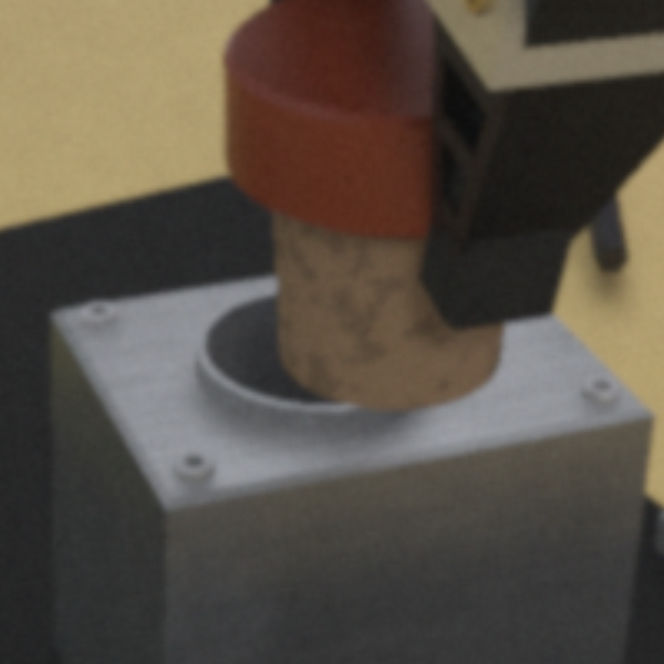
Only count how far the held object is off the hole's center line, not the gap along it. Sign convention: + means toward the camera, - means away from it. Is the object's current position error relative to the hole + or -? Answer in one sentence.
The error is +.

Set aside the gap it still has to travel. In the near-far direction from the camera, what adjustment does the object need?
Move it farther from the camera.

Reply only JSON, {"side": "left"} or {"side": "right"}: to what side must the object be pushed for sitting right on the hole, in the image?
{"side": "left"}

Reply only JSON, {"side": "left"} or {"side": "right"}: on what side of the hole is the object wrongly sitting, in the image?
{"side": "right"}

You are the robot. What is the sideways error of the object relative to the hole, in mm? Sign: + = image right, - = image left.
+9.8 mm

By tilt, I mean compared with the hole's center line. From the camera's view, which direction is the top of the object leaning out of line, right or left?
Left
